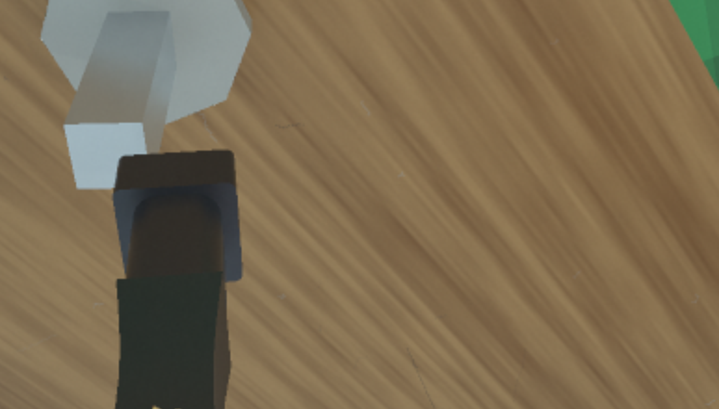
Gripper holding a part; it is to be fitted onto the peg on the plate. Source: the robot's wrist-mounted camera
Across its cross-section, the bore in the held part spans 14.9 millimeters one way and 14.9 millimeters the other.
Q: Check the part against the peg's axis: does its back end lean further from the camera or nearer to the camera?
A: nearer
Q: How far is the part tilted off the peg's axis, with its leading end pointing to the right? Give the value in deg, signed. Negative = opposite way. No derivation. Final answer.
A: -3
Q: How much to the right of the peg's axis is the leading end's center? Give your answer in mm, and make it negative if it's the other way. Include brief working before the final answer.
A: Leading end at (181, 200), peg at (108, 156)
Gap along the axis ≈ 16.0 mm
Pushed straight on, it lands at (188, 154)
Its miss has a component of 77.6 px to the right
Scale that way ≈ 5.27 px/mm
Offset = 77.6 / 5.27 = 14.7 mm
So: 14.7
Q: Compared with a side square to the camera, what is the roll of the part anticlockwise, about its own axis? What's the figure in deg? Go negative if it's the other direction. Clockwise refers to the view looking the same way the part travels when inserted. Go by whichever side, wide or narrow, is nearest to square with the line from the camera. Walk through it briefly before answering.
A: Across its leading end, its midline runs from (125, 204) to (237, 197)
Square to the camera, that would run from (124, 197) to (237, 203)
So it's rolled about 8° anticlockwise
So: 8
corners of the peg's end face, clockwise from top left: (63, 124), (142, 122), (151, 187), (77, 189)
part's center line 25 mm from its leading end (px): (178, 282)
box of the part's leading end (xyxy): [117, 148, 240, 250]
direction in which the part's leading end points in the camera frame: [-0.13, -0.54, 0.83]
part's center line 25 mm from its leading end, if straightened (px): (167, 290)
